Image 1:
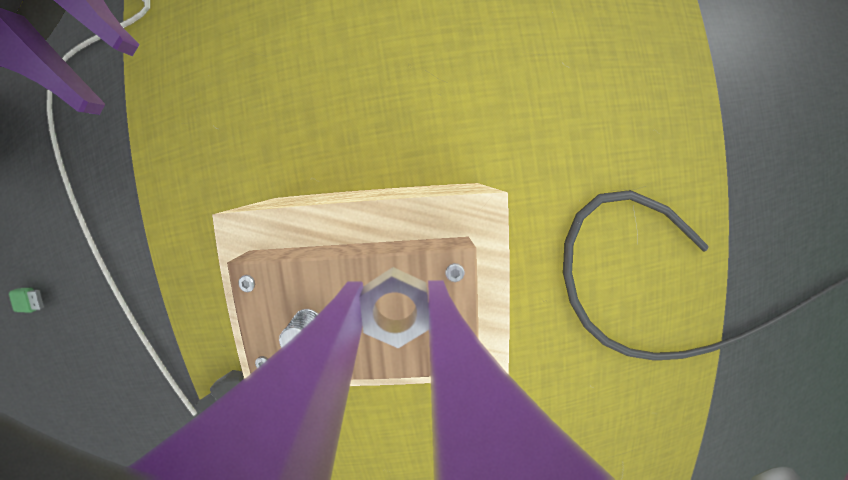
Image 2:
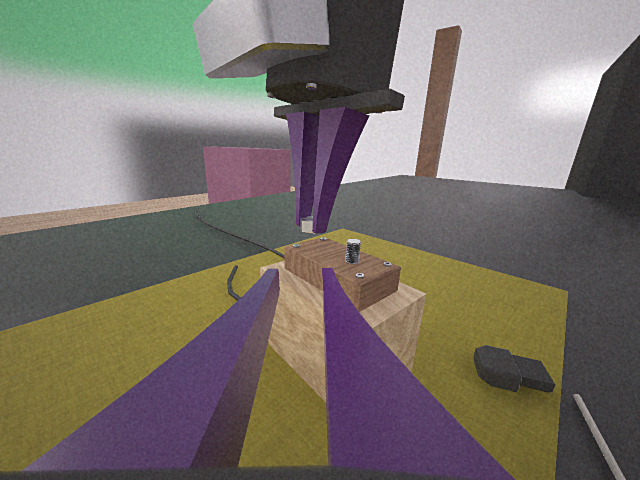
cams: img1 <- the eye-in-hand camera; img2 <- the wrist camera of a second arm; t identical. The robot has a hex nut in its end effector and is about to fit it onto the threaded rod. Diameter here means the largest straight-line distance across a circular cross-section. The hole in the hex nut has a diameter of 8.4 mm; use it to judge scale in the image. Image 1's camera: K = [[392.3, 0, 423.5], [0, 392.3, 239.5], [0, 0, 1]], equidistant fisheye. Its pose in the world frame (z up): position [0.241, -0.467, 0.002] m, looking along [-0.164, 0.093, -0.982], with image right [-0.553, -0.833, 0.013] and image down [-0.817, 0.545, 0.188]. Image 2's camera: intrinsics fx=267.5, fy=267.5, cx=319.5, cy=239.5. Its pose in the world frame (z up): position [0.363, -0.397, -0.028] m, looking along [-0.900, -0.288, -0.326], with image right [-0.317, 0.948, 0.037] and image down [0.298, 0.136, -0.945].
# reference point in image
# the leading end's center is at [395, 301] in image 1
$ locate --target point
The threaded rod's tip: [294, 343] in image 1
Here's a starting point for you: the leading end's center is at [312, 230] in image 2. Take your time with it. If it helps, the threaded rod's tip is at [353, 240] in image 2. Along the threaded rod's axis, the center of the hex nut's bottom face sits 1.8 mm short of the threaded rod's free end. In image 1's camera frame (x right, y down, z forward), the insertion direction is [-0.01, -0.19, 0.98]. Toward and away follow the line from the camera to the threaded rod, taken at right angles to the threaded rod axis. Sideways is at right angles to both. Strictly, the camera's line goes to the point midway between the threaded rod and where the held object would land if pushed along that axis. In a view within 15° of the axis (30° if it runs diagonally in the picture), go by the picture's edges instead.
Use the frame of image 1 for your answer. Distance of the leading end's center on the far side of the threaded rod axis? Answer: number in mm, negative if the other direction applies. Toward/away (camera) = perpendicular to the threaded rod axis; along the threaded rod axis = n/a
-21

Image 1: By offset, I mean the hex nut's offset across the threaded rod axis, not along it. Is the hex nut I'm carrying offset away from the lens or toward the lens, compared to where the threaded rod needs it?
It's offset toward the lens.
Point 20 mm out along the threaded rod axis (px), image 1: [264, 389]
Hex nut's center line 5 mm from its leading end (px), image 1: [395, 310]
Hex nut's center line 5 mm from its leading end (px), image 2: [312, 222]
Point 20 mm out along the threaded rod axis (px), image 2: [356, 205]
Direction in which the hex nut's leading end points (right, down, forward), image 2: [-0.02, 0.95, 0.31]
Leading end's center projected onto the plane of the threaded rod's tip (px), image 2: [312, 233]
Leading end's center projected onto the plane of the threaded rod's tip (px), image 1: [396, 298]

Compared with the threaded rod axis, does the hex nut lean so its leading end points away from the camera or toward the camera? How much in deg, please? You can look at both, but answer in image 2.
Toward, 1°

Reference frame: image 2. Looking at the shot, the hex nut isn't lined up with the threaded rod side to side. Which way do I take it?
Right

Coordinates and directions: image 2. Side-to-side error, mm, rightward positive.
-24 mm
